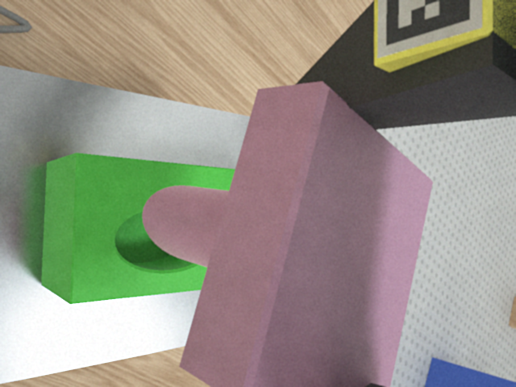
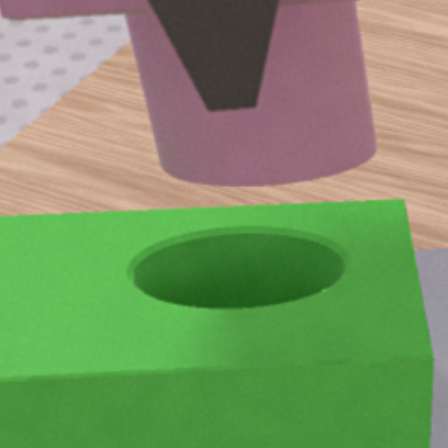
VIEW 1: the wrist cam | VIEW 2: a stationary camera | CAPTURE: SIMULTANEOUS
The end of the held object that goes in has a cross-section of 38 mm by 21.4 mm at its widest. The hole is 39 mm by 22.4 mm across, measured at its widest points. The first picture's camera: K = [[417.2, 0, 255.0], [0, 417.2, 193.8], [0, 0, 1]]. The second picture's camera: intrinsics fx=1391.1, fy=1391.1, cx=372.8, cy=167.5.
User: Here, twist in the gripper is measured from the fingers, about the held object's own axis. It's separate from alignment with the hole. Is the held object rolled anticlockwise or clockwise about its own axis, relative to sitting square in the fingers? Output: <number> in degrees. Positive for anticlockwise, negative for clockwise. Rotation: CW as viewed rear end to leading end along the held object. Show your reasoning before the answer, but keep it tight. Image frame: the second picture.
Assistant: Across its leading end, its midline runs from (163, 158) to (375, 150)
Square in the fingers, that would run from (158, 171) to (376, 137)
So it's rolled about 14° clockwise
Answer: -14

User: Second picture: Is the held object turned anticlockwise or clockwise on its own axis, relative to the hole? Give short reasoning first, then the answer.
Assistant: Across its leading end, its midline runs from (163, 158) to (375, 150)
Matched to the hole, that would run from (158, 171) to (376, 137)
So it's rolled about 14° clockwise
Answer: clockwise

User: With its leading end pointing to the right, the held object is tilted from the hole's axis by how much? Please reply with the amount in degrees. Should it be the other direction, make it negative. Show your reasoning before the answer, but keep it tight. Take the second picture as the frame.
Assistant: Leading end at (267, 154)
10 mm back along its center line: (257, 102)
If it were straight, that would be at (265, 104)
The difference has a component of 8.1 px to the left
At about 6.06 px/mm, that's 8.1 / 6.06 = 1.3 mm
Its rear end leans asin(1.3 / 10) = 7° that way, so its leading end points to the right
Answer: 7

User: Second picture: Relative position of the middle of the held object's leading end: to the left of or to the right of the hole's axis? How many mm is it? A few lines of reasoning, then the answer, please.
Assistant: Leading end at (267, 154), hole at (239, 265)
Gap along the axis ≈ 28.4 mm
Pushed straight in, it lands at (272, 284)
Its miss has a component of 32.4 px to the right
Scale that way ≈ 5.5 px/mm
Offset = 32.4 / 5.5 = 5.9 mm
Answer: 5.9 mm right

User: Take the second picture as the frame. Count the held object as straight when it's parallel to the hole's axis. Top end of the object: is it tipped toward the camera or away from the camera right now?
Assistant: away

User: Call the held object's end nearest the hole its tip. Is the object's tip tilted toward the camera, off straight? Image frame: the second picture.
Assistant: Yes.

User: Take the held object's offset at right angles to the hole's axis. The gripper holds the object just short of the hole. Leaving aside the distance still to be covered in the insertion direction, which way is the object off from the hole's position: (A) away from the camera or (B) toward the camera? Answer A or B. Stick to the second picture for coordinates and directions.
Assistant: B

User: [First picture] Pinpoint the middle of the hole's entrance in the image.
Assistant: (170, 238)

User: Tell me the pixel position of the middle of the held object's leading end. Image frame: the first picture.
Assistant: (197, 225)

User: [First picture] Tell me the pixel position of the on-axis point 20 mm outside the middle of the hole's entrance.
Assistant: (199, 242)

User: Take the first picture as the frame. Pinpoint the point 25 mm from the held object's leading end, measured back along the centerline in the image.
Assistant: (258, 238)

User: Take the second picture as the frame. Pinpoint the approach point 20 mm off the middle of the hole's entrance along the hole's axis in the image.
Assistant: (234, 176)

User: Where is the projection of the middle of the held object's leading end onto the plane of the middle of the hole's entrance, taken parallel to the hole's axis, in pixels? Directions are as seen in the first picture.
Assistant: (155, 221)

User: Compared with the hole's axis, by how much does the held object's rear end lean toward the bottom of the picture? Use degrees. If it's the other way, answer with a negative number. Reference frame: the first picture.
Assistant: 5

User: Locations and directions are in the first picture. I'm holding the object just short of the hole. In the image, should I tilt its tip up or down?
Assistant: Down
